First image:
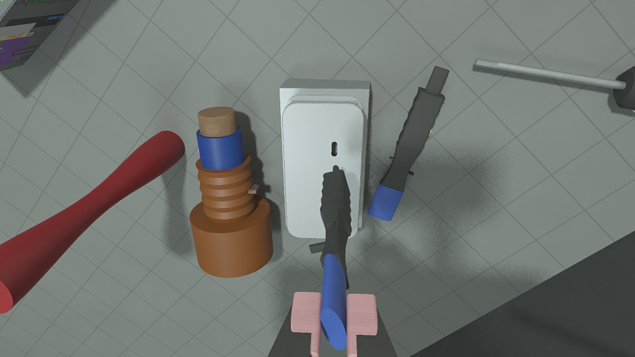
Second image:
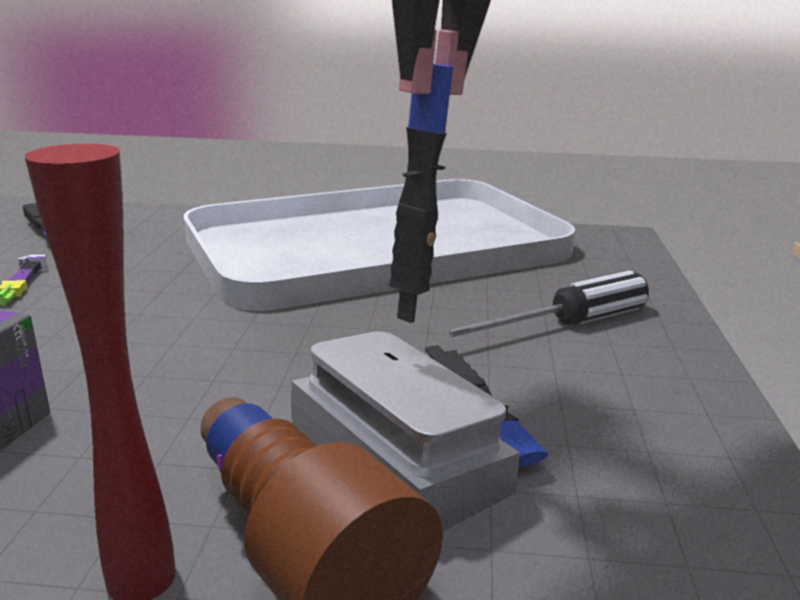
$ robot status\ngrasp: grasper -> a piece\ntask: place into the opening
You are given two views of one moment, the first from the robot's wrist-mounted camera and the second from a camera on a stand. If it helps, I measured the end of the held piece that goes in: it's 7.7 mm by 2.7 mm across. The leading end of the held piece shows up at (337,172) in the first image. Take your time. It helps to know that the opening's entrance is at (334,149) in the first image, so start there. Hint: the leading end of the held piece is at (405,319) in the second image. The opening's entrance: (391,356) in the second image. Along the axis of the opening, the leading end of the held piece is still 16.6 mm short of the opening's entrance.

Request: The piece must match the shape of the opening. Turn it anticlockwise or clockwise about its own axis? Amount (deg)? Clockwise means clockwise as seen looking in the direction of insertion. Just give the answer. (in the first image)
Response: Clockwise, 16°
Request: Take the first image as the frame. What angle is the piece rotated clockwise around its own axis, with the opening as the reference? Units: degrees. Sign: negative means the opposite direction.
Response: -16
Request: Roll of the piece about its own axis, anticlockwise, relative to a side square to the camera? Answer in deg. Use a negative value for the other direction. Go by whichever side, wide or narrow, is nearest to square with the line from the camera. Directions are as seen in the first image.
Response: 16
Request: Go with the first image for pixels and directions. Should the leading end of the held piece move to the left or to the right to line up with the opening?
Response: Left
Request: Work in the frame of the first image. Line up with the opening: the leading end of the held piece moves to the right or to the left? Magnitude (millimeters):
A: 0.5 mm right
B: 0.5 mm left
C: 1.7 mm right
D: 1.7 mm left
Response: D
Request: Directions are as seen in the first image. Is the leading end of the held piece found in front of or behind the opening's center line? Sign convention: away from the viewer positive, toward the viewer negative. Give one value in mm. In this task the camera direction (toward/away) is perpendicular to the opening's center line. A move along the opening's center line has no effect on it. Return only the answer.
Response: 4.4
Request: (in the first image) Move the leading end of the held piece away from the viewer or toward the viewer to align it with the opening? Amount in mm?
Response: Toward, 4.4 mm
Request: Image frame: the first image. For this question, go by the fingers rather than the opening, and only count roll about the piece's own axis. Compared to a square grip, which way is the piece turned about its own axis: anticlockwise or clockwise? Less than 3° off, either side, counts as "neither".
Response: Anticlockwise
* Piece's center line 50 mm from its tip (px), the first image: (335,235)
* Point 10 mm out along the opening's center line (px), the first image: (333,157)
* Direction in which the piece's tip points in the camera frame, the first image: [0.05, -0.45, 0.89]
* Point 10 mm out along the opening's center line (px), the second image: (393,332)
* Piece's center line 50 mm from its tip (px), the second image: (420,187)
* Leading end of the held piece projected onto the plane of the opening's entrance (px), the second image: (401,360)
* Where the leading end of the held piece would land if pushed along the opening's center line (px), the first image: (337,157)
